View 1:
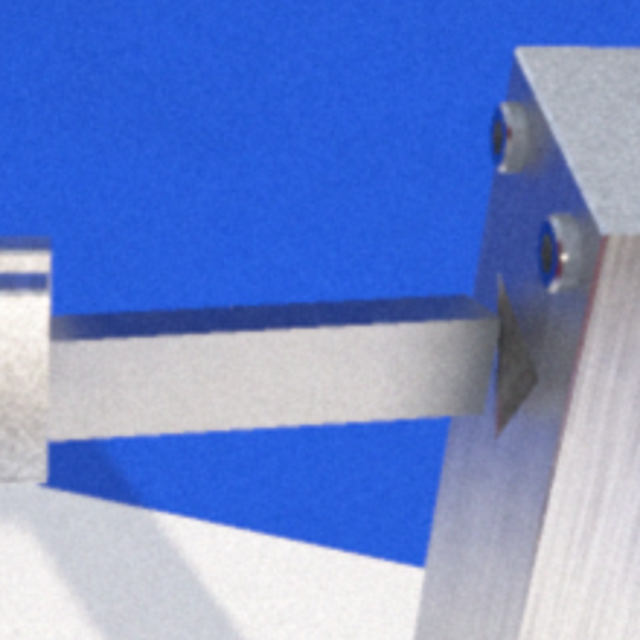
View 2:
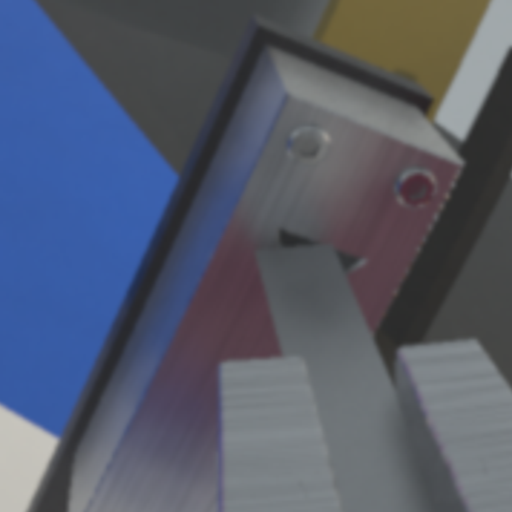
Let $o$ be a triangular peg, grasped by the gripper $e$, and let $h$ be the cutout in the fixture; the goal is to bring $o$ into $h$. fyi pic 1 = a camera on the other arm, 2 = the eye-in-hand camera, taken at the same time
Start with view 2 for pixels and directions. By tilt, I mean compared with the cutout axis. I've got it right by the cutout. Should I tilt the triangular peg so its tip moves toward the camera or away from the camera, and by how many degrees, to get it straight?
Tip away from the camera, 3°

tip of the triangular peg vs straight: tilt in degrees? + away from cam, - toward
-3°

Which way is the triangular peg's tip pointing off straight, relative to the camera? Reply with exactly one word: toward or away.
toward

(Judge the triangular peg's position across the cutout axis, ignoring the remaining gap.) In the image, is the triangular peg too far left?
Yes

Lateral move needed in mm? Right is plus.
2 mm

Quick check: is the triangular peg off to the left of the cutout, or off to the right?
It's off to the left.

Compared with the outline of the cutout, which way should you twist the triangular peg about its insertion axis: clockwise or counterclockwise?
Twist it clockwise.

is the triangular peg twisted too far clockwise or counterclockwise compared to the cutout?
counterclockwise

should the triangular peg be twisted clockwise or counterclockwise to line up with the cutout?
clockwise

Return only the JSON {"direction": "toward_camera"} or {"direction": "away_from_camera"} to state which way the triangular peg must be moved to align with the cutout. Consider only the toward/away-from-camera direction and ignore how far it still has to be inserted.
{"direction": "away_from_camera"}

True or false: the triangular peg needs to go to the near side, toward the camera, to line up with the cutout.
False

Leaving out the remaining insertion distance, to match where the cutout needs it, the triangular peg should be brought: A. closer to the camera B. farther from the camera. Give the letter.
B
